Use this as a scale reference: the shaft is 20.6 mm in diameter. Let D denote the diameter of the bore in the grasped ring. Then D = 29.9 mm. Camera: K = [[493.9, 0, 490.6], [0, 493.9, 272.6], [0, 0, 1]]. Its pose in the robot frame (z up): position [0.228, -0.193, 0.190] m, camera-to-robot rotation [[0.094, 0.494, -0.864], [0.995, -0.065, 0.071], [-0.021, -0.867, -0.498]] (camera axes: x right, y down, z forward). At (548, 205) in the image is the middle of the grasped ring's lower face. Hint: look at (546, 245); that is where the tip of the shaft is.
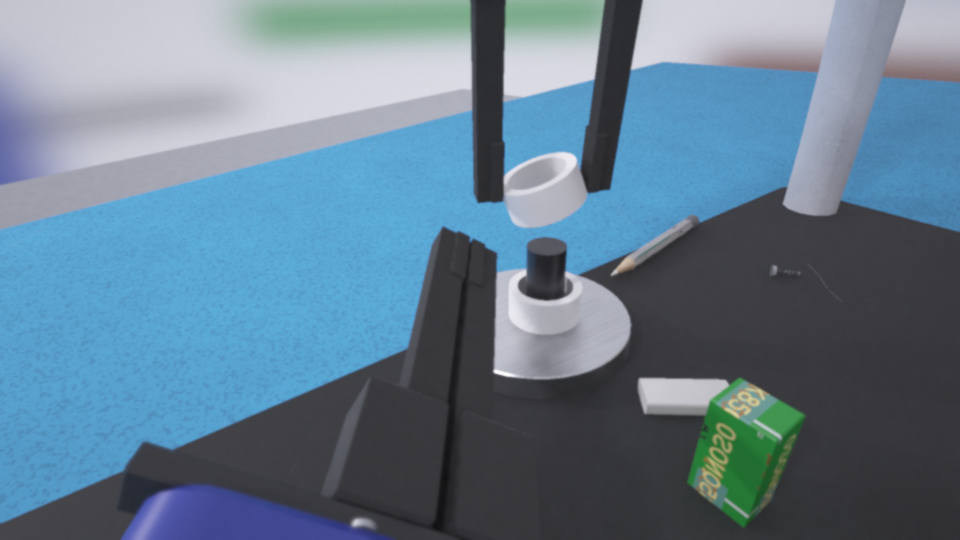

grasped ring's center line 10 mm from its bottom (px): (542, 187)
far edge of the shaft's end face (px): (547, 237)
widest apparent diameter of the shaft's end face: 41 px
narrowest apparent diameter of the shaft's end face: 18 px
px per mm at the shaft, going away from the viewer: 0.9
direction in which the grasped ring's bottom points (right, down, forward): [0.38, 0.77, 0.51]
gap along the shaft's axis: 21 mm
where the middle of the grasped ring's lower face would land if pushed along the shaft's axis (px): (547, 243)
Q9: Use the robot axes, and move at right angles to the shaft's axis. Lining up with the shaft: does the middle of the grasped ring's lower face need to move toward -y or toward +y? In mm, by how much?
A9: 1 mm -y
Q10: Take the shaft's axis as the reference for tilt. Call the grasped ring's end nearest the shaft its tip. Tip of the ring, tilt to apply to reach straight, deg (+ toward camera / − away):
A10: 6°
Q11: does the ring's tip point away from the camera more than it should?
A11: yes
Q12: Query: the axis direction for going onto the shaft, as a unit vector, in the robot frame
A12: [0.00, 0.00, -1.00]
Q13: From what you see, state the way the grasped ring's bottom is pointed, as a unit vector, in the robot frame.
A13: [-0.03, 0.36, -0.93]
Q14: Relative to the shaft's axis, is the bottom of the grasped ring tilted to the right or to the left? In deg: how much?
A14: 20° right
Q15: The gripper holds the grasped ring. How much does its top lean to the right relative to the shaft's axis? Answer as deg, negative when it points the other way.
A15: -20
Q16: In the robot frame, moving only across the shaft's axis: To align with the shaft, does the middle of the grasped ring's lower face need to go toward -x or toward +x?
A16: +x
